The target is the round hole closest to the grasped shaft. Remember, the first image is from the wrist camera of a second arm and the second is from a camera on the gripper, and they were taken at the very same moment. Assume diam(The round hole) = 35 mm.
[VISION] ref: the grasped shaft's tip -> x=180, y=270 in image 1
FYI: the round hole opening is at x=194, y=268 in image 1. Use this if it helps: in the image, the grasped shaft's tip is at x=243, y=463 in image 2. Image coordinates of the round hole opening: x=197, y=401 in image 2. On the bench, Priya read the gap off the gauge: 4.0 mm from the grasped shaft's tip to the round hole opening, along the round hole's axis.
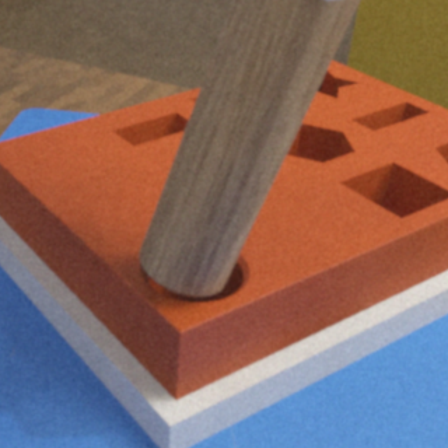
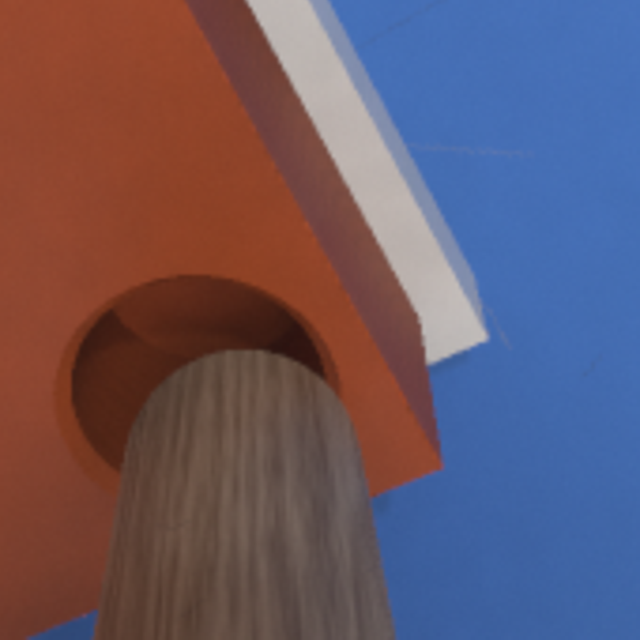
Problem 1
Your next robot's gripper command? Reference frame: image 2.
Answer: Tilt the grasped shaft's rear end 16° farther from the camera, pivoting on its leading end. Move the grasped shaft 6.5 mm left and 6.0 mm closer to the camera. Then slide it straight in.
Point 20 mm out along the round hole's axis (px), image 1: x=198, y=220
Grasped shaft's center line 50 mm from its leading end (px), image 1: x=234, y=143
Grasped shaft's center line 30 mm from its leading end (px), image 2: x=244, y=597
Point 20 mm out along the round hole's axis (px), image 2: x=188, y=520
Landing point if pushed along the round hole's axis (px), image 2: x=243, y=441
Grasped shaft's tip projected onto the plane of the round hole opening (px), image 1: x=180, y=279

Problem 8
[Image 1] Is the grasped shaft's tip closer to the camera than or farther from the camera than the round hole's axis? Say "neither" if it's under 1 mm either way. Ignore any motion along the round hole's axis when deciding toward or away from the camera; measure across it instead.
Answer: Closer

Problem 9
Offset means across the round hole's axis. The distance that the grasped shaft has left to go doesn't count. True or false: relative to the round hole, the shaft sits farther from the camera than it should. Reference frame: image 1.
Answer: False

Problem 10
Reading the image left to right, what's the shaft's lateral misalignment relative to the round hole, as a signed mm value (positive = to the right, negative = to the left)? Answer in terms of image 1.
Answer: -4.9 mm

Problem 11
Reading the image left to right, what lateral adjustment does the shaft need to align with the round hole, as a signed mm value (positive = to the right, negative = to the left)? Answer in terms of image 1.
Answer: +4.9 mm
